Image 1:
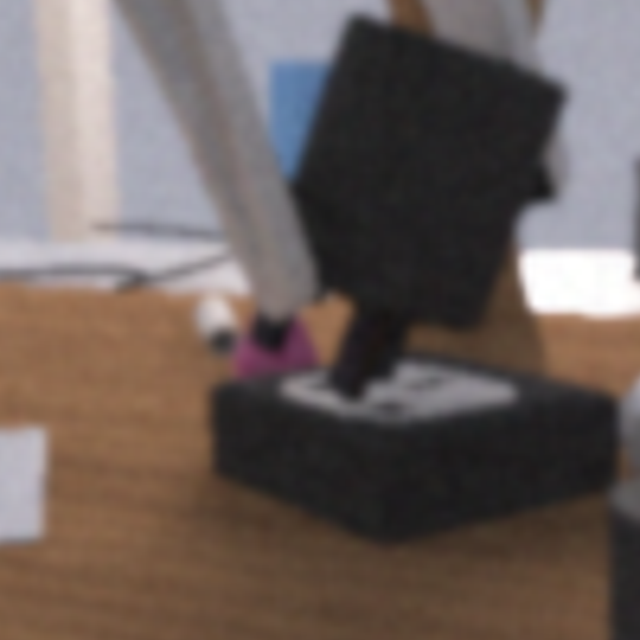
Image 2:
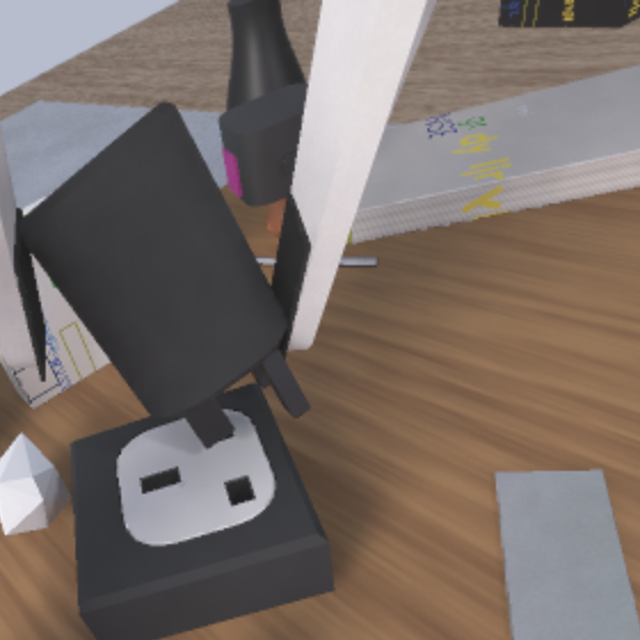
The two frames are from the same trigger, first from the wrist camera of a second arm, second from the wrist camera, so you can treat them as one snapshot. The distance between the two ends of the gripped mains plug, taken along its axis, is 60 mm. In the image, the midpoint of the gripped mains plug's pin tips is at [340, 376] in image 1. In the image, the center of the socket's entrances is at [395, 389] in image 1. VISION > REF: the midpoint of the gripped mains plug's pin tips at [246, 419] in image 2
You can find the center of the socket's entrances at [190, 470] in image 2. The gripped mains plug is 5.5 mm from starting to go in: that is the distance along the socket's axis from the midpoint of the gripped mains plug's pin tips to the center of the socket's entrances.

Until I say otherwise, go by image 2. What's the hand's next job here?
Tilt the gripped mains plug's rear end 16.7 degrees right and 13.2 degrees to the near side, pivoting on its tip. Turn it 8.1 degrees clockwise, as seen from its rear end. Shift the gripped mains plug 15.8 mm left and 5.6 mm to the near side. Then push it straight in.
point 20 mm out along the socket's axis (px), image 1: [393, 282]
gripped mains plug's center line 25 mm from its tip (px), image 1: [388, 243]
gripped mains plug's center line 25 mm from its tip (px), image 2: [189, 327]
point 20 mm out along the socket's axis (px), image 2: [167, 403]
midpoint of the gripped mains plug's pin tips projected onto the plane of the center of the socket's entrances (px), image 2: [250, 436]
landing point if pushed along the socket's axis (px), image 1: [341, 406]
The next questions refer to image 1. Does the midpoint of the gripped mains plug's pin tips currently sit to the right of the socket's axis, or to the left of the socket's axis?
left
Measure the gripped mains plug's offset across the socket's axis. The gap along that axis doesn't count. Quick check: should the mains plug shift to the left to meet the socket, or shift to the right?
It should shift to the right.
